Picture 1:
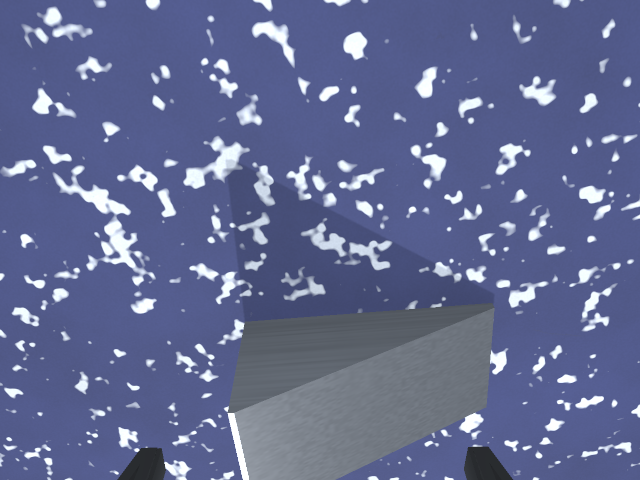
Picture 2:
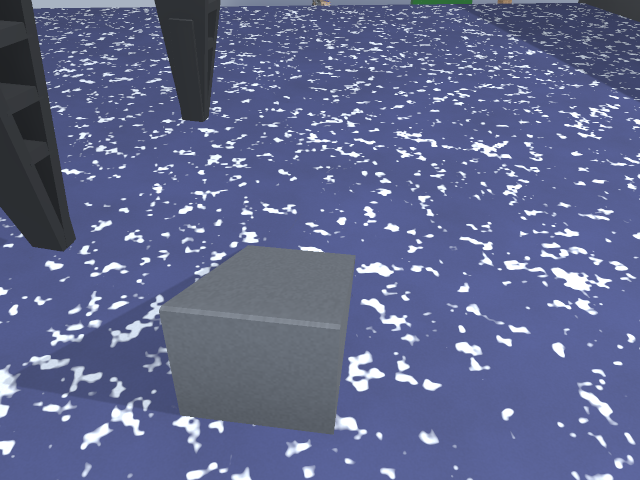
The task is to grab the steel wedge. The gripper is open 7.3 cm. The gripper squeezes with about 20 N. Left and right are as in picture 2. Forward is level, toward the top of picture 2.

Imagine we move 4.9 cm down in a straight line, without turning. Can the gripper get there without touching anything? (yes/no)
yes
